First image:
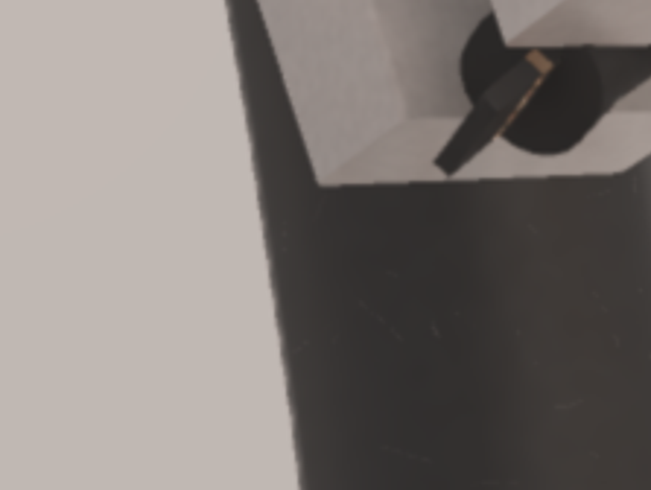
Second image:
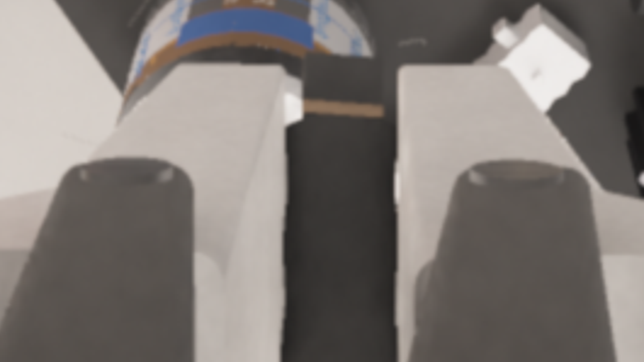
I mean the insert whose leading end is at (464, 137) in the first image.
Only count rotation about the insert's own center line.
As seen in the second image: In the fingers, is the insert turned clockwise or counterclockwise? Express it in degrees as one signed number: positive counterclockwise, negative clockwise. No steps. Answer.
-12
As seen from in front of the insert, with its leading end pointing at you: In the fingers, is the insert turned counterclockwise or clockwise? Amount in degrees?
Counterclockwise, 12°
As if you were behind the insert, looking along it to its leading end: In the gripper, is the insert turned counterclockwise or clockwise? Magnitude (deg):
Clockwise, 12°
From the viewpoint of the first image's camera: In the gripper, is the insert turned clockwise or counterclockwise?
Counterclockwise
